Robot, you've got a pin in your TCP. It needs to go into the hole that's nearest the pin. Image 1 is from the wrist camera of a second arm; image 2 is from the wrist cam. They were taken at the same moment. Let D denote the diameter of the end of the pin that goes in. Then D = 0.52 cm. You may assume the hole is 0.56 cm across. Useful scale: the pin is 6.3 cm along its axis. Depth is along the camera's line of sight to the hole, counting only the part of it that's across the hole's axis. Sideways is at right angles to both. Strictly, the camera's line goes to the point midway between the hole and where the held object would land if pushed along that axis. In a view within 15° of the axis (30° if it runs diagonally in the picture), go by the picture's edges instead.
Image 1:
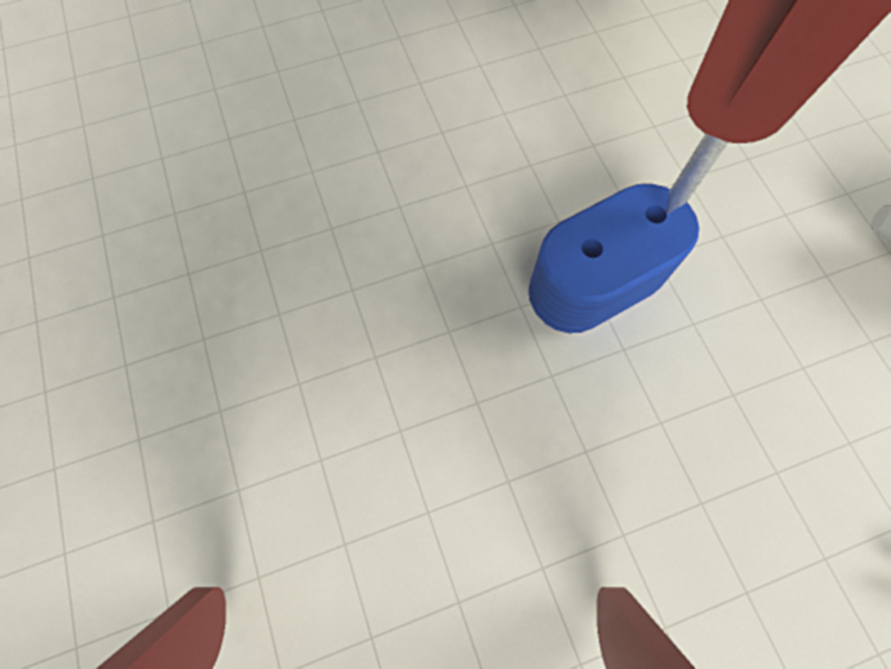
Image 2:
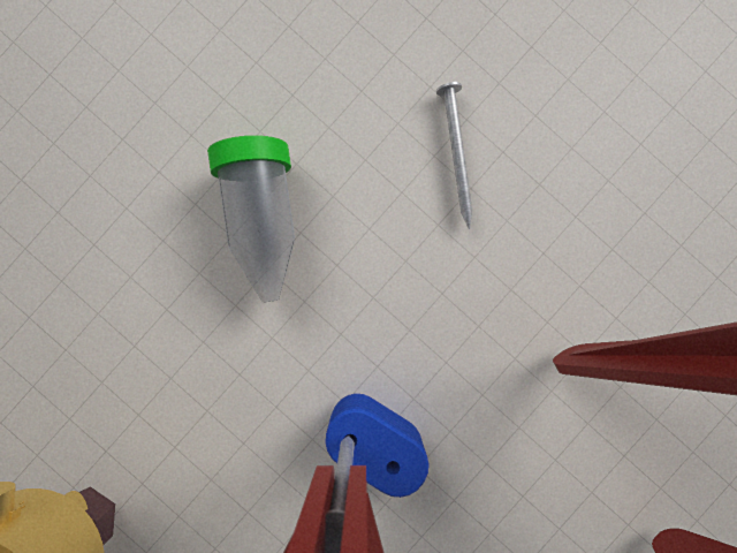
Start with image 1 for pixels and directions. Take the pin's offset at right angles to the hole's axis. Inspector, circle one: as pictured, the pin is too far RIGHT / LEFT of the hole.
Right
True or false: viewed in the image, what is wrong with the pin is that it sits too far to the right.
True
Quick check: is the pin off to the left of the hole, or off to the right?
It's off to the right.
